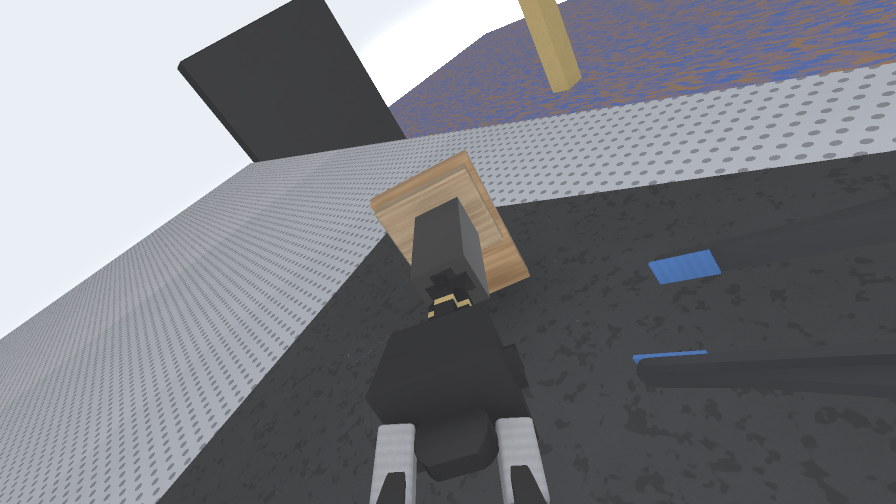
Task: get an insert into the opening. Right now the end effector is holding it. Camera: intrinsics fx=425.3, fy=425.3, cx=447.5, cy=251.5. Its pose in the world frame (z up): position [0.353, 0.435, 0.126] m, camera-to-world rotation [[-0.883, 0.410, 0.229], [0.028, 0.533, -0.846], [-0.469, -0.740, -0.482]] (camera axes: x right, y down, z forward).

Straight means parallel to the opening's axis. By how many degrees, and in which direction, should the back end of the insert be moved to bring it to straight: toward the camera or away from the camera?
4°, away from the camera
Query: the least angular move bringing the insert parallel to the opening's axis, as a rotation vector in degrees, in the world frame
[-4, 0, -1]
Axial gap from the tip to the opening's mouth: 0.2 cm
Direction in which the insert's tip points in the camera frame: [-0.01, -0.47, 0.88]
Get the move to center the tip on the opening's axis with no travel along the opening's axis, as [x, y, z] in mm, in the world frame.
[0.0, 0.0, 0.5]
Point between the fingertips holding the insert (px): (455, 431)
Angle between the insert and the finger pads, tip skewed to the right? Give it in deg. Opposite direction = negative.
1
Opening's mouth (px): (450, 288)
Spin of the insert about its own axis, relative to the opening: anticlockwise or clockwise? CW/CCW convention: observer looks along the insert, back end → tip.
Clockwise
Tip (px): (451, 293)
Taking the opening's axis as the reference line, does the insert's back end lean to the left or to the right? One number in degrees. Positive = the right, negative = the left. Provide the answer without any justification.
-1
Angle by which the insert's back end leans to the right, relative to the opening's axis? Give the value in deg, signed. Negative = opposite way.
-1
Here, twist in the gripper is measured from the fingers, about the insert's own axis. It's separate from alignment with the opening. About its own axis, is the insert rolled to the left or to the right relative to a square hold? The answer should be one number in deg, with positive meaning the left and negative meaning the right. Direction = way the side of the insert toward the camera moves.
20
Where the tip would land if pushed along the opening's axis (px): (451, 289)
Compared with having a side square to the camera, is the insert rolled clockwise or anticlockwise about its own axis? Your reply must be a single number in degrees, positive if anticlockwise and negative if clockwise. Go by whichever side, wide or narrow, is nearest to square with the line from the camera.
21
